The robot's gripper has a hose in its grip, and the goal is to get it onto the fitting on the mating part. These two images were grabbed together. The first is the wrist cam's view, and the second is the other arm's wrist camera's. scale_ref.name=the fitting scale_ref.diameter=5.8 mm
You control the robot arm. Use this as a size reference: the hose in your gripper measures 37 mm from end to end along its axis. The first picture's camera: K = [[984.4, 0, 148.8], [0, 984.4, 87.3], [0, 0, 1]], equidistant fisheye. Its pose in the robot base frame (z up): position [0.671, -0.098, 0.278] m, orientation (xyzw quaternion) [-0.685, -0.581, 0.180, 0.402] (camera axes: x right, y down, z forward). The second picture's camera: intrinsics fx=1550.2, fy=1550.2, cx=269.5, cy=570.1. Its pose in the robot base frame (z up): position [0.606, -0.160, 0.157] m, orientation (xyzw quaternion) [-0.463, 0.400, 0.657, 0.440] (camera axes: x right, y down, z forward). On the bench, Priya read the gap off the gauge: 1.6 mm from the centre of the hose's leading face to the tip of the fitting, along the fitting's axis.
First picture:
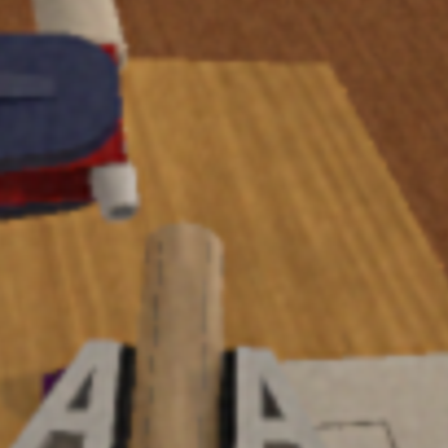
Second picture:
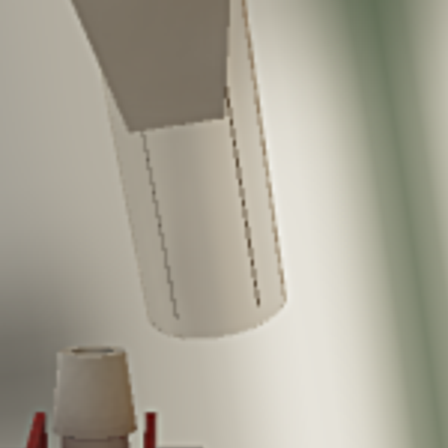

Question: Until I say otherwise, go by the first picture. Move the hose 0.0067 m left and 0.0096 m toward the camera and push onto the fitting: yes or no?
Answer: No. Tilt the hose's tail end 14.5° right and 11.1° away from the camera, pivoting on its leading end. Then make that move, and guide it straight on.
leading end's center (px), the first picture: (184, 245)
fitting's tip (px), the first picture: (120, 212)
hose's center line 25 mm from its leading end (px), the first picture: (175, 419)
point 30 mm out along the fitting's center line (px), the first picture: (176, 447)
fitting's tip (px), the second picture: (92, 350)
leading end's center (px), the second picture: (217, 309)
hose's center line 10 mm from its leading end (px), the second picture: (195, 176)
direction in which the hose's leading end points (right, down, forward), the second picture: [0.13, 0.82, 0.55]
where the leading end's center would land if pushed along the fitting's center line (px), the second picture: (217, 332)
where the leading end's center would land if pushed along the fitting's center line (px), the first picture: (181, 234)
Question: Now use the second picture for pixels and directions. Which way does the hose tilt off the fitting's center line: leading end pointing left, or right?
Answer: right
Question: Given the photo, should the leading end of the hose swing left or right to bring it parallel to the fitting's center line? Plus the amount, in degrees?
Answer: left, 9.0°
